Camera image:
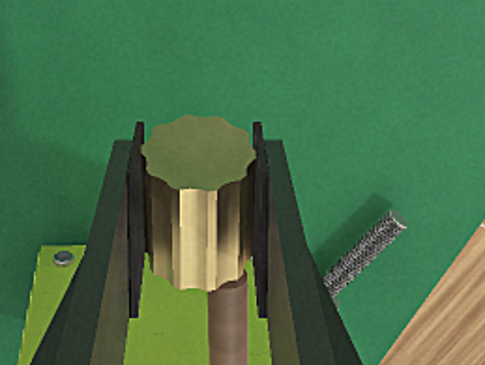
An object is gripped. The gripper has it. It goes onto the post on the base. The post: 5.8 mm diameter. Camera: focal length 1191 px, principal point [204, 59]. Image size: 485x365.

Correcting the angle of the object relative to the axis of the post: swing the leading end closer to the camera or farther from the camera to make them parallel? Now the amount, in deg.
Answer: 10° closer
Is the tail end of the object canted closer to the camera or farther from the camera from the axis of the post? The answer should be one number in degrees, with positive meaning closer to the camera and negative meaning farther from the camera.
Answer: 10
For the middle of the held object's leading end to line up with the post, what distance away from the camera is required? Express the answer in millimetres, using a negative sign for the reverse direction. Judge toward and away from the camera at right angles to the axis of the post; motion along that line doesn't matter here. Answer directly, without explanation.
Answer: 0.1
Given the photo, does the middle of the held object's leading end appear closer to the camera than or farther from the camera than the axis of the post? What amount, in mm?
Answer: 0.1 mm closer
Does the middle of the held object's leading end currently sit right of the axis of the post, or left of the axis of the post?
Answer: Left
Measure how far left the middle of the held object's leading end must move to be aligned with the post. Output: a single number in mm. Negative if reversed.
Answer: -3.9
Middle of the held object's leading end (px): [198, 250]
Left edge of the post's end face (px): [212, 271]
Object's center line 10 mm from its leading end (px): [198, 198]
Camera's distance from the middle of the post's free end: 17.0 cm
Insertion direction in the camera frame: [0.02, 0.88, 0.47]
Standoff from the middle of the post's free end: 3.9 mm
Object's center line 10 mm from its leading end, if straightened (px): [196, 190]
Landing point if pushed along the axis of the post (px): [199, 272]
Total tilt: 10°
